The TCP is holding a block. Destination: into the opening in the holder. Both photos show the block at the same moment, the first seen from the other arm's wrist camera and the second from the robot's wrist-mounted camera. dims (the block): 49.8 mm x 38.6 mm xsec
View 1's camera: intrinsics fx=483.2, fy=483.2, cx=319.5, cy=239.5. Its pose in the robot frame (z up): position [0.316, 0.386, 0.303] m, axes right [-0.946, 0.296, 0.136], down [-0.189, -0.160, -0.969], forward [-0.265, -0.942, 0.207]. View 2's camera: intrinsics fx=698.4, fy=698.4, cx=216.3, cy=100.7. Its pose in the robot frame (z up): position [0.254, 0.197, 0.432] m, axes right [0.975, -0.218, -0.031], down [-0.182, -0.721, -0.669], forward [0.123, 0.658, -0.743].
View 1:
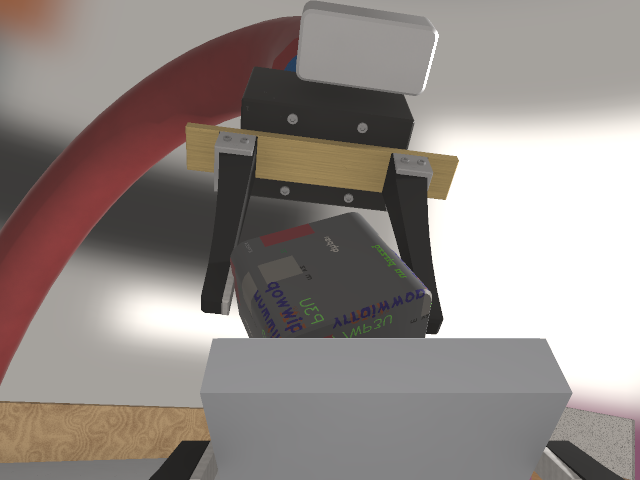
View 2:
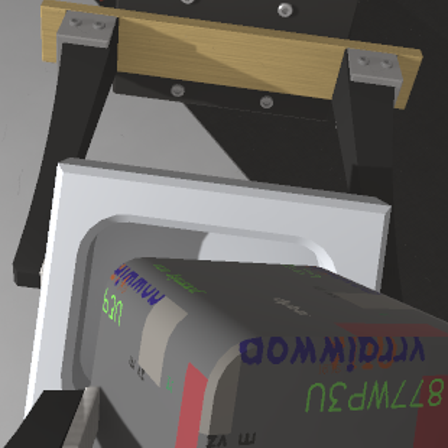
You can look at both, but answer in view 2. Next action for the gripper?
Swing the block's tail end 24.0° left and 2.6° towards the camera, pivoting on its leading end. Move the block 4 mm left. Then push it straight in.
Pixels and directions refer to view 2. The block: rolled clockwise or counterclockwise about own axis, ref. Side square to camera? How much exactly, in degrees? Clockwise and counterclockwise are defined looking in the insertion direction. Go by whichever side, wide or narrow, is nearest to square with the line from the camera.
counterclockwise, 34.7°
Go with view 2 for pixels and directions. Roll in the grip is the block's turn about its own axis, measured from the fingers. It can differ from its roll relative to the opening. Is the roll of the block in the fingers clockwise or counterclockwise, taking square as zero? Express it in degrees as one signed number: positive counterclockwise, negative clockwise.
-9.3
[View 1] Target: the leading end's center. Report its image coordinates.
(357, 357)
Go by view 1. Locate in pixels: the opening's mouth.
(375, 416)
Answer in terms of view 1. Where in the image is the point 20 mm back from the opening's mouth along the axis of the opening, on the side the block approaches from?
(369, 357)
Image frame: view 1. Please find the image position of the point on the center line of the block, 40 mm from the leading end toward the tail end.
(305, 274)
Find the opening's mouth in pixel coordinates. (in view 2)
(199, 330)
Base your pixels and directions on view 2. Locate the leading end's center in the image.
(218, 361)
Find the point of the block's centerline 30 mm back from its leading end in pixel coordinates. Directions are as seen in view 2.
(303, 434)
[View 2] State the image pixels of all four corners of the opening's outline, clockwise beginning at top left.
(90, 218), (333, 250), (308, 441), (65, 411)
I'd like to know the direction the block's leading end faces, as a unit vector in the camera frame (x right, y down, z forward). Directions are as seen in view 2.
[-0.43, -0.03, 0.90]
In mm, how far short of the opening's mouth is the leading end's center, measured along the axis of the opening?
19 mm
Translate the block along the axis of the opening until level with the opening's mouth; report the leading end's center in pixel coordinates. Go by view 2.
(216, 328)
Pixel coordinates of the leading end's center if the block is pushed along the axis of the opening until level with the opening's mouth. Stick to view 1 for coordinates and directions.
(362, 414)
